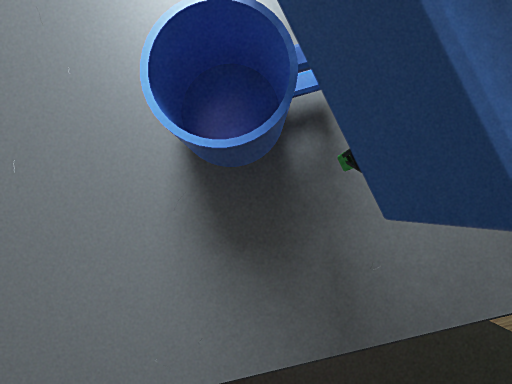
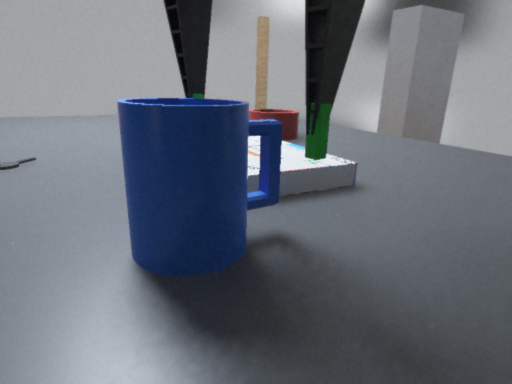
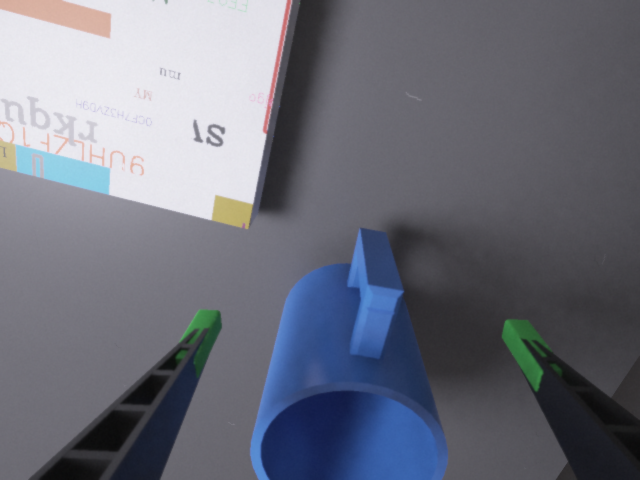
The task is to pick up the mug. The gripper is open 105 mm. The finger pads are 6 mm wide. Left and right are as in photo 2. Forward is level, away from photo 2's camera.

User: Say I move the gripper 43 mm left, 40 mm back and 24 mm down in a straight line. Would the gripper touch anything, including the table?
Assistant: No.
